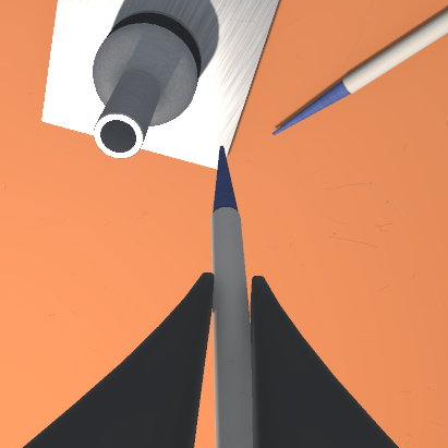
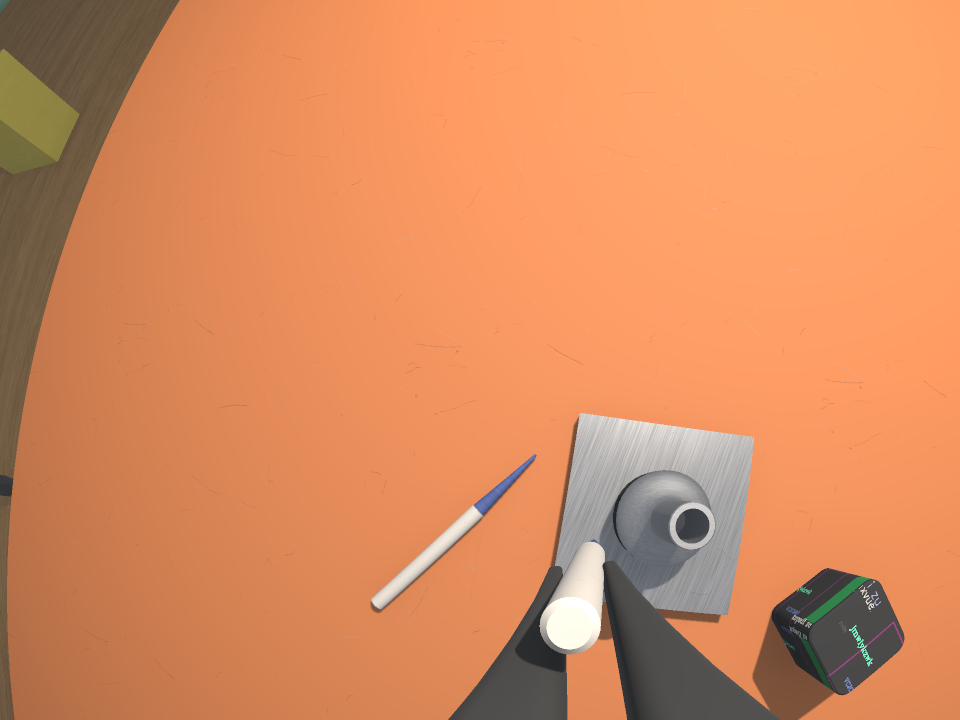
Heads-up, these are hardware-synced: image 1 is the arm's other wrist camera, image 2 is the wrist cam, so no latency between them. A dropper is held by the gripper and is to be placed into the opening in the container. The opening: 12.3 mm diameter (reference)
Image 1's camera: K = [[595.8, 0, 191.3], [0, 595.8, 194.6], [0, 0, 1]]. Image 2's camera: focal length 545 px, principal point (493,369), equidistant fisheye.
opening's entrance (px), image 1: (118,136)
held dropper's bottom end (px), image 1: (221,147)
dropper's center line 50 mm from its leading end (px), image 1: (227,240)
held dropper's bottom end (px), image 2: (594,541)
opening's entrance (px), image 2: (692,526)
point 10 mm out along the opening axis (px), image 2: (699,527)
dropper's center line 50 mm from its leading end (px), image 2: (588,561)
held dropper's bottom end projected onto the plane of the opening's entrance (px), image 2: (593,539)
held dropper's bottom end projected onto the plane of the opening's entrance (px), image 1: (222,140)
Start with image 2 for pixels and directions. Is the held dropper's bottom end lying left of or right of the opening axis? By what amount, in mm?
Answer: left, 35 mm
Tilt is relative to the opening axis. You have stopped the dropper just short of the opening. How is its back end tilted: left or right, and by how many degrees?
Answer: Left, 5°
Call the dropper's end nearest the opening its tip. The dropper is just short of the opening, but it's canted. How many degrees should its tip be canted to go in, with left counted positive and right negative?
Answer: +5°
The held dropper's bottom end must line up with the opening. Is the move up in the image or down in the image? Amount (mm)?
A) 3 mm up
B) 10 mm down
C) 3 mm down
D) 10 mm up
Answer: A
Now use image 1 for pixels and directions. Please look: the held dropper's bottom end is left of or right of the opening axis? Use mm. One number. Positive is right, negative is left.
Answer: 34
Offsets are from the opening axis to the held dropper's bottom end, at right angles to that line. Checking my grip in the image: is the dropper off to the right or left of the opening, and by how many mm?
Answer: Right, 34 mm
